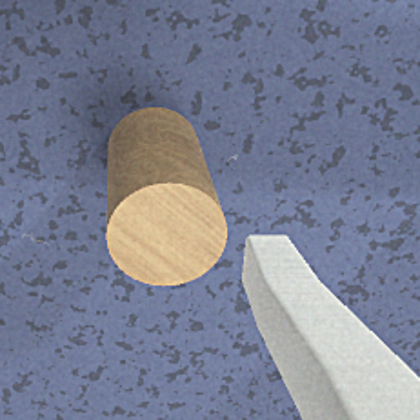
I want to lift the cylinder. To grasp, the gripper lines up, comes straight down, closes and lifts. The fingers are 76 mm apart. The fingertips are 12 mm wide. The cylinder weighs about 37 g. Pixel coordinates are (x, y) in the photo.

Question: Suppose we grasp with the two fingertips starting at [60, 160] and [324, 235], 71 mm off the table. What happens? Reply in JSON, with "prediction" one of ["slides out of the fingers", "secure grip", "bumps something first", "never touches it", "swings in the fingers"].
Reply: {"prediction": "never touches it"}
